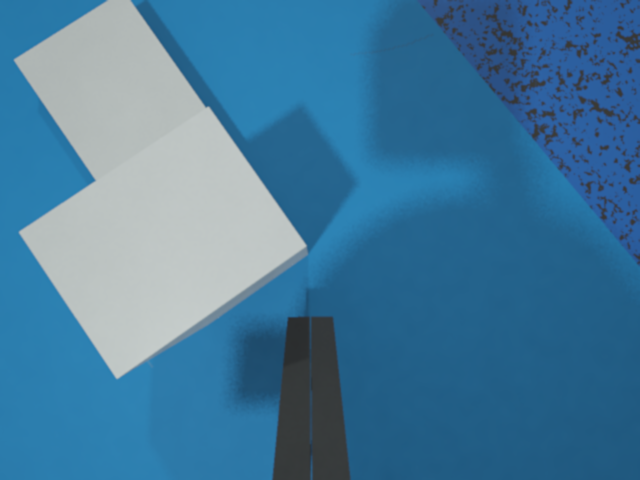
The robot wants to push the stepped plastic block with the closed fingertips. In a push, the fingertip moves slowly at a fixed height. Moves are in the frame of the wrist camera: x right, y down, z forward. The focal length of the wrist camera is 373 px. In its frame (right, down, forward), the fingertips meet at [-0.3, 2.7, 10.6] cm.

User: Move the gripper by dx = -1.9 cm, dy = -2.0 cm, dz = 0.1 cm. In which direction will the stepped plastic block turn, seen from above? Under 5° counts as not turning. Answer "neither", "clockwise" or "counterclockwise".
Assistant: neither

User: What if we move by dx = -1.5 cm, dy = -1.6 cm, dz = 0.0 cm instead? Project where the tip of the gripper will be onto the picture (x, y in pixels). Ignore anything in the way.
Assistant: [255, 282]

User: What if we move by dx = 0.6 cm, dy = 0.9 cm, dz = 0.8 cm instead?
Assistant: [331, 359]
